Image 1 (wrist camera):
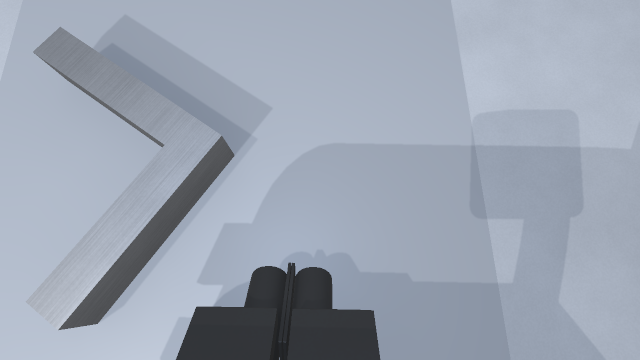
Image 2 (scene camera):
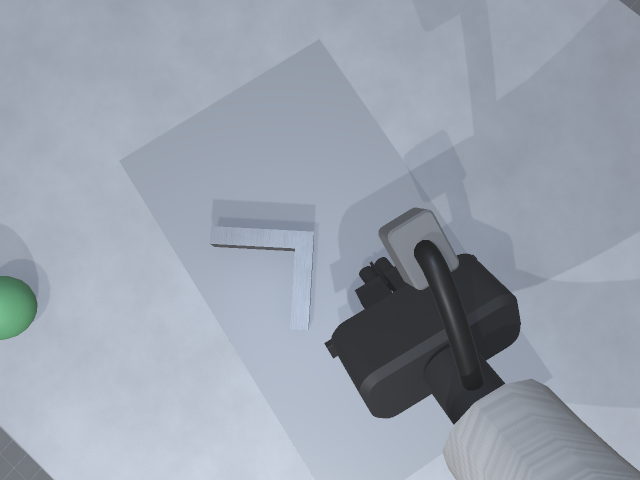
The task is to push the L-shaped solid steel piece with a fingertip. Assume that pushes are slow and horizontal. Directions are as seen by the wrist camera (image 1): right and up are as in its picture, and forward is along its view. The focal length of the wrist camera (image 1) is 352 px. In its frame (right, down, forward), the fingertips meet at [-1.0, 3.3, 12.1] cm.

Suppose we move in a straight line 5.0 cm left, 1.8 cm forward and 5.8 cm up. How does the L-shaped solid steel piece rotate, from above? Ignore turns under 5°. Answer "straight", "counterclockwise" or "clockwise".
counterclockwise

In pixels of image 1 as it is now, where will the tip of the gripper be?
[168, 116]

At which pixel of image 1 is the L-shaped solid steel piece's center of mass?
[134, 158]

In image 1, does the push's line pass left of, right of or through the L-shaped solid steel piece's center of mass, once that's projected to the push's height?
Right of it
